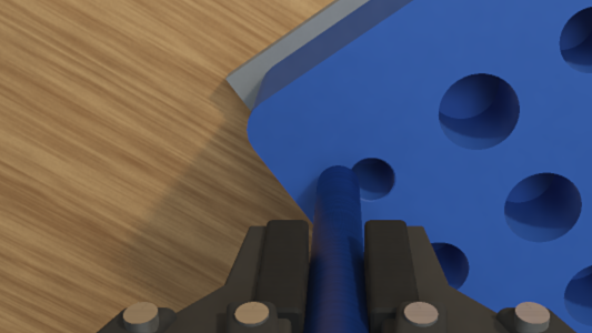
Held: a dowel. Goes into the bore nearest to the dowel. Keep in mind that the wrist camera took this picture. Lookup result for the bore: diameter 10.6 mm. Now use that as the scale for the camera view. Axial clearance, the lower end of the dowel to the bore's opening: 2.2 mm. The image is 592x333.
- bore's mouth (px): (371, 179)
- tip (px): (338, 185)
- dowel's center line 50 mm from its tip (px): (336, 302)
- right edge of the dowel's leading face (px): (359, 184)
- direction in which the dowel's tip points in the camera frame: [0.01, -0.26, 0.97]
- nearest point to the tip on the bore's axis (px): (372, 183)
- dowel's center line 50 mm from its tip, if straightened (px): (339, 319)
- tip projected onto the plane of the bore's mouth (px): (338, 181)
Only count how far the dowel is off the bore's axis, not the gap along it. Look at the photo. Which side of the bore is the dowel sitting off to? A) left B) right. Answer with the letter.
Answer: A
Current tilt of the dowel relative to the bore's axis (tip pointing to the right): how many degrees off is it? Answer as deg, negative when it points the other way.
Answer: 0
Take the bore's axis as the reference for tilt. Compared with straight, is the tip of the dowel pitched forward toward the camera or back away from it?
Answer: The tip is pitched back away from the camera.
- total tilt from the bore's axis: 4°
